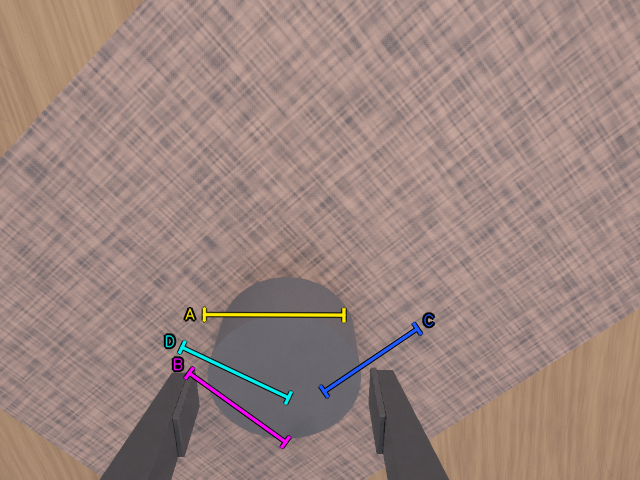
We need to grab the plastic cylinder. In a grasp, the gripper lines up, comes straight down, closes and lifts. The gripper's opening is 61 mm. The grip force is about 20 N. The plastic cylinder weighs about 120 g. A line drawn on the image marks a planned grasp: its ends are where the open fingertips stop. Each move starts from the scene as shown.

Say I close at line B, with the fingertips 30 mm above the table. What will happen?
It slips out as the fingers close.

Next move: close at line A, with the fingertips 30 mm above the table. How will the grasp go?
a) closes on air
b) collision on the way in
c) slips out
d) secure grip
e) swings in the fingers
c
